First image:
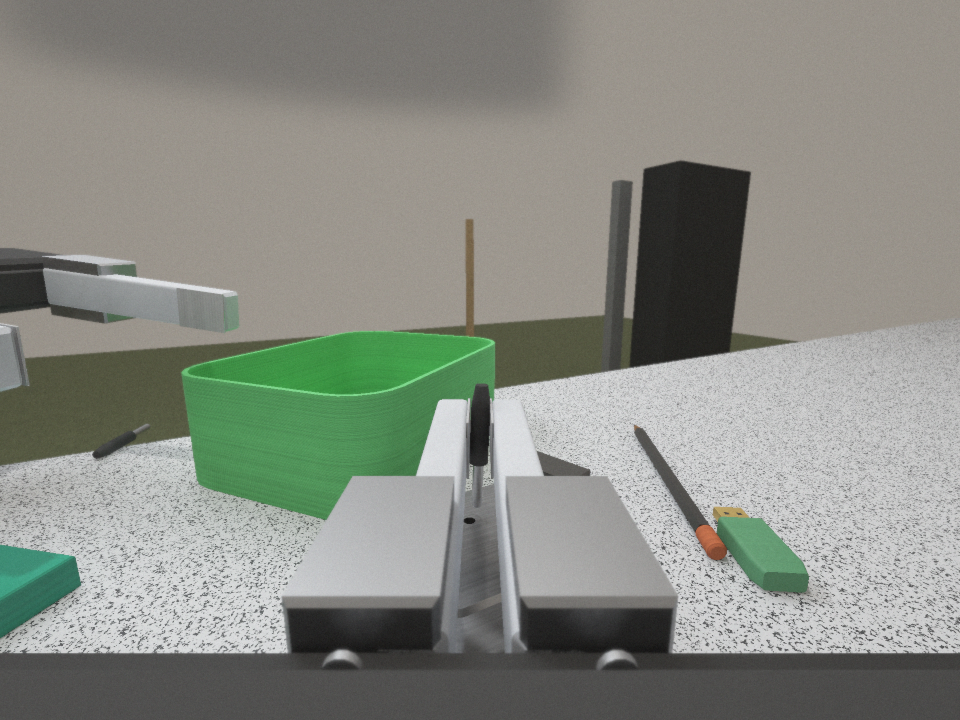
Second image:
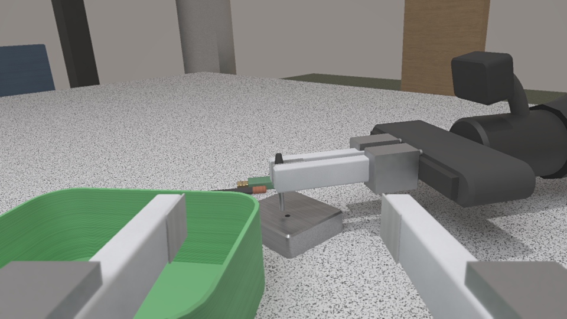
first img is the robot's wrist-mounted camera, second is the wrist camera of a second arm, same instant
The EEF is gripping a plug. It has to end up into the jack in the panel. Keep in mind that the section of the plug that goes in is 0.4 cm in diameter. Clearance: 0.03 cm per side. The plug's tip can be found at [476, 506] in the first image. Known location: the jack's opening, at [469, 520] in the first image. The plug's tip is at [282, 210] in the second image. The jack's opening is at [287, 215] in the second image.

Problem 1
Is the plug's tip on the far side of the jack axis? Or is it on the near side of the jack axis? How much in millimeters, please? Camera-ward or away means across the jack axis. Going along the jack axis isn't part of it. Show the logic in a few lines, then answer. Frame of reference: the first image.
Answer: The first image: lower end at [476, 506], jack at [469, 520]
The second image: lower end at [282, 210], jack at [287, 215]
Let g be the gap along the axis, d the offset away from the first image's camera, and s the offset to the right in the first image
s ≈ 2.7 mm
In the first image it looks 5.2 mm out along the axis: 0.85 g + 0.53 d = 5.2
In the second image it looks -4.2 mm across the axis (right is positive): -0.98 d - 0.21 s = -4.2
Solving: g = 3.8 mm, d = 3.7 mm
=> far side, 3.7 mm
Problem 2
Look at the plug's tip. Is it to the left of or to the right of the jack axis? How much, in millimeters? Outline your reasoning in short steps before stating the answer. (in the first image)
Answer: Lower end at [476, 506], jack at [469, 520]
Gap along the axis ≈ 3.9 mm
Pushed straight in, it lands at [476, 515]
Its miss has a component of 7.1 px right
Scale that way ≈ 2.64 px/mm
Offset = 7.1 / 2.64 = 2.7 mm
=> right, 2.7 mm
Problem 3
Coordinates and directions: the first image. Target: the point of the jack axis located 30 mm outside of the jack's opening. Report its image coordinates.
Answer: [469, 445]
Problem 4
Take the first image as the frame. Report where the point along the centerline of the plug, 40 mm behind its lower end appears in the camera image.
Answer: [481, 405]
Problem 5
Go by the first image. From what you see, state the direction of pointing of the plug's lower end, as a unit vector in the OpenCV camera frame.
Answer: [-0.04, 0.98, 0.21]
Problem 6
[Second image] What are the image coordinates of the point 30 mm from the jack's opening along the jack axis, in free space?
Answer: [285, 181]
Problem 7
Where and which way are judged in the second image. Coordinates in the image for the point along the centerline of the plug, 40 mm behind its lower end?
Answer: [279, 163]
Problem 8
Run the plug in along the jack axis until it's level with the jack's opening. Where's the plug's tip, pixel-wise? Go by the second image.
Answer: [282, 215]
